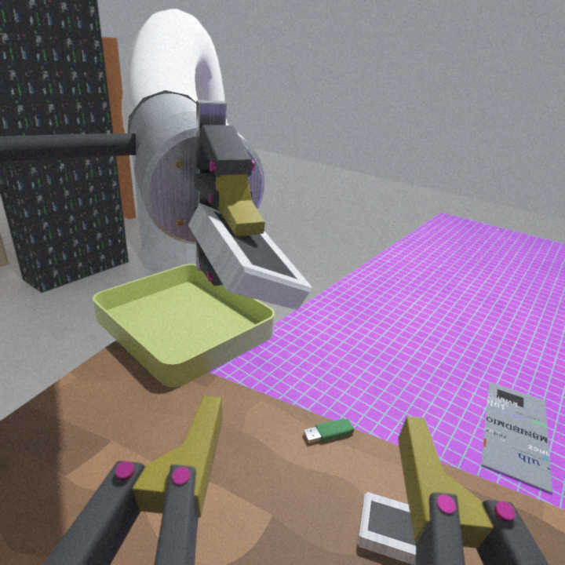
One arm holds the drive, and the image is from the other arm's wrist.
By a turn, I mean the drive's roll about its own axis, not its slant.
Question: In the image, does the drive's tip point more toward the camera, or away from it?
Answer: toward

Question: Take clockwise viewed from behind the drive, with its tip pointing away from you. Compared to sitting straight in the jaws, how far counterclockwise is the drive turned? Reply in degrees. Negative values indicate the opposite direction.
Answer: +27

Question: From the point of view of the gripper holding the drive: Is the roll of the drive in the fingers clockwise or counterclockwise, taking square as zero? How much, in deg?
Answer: 27 degrees counterclockwise

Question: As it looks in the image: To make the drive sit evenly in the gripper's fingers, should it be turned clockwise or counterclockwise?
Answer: counterclockwise
